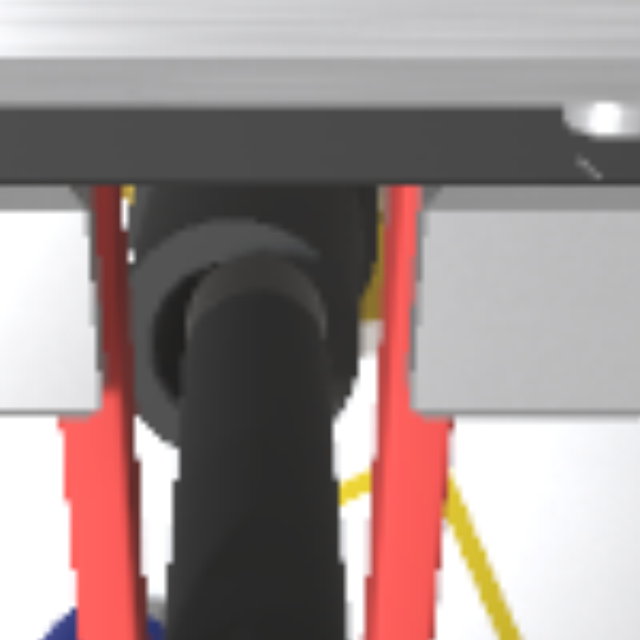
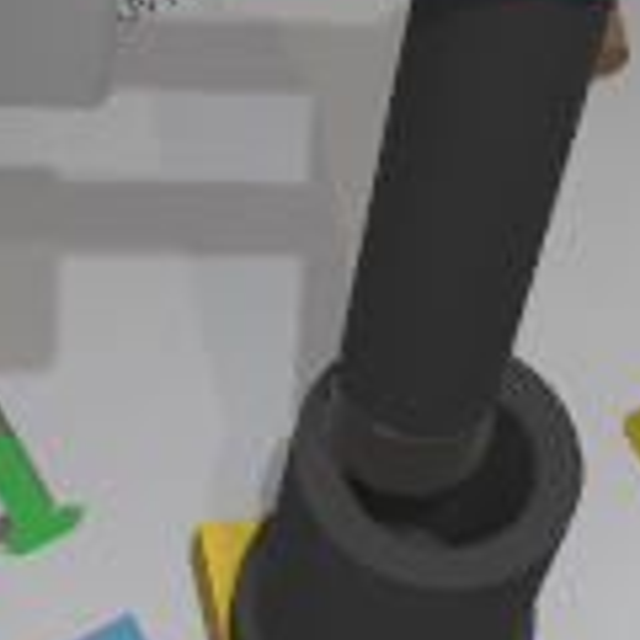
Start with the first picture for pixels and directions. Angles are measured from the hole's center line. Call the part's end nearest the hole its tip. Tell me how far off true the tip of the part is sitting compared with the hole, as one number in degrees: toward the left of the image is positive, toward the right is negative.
3°
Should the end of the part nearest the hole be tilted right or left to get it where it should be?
right
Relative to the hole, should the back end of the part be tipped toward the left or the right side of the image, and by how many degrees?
Toward the left side, 3 degrees
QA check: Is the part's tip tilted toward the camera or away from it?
The tip is tilted 2° away from the camera.
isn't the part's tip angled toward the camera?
no
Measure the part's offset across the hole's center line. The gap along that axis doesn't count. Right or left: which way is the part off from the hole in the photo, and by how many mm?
Right, 2 mm
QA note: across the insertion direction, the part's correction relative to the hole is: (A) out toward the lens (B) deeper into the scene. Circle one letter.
B
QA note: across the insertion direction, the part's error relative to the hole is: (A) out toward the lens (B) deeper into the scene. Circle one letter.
A
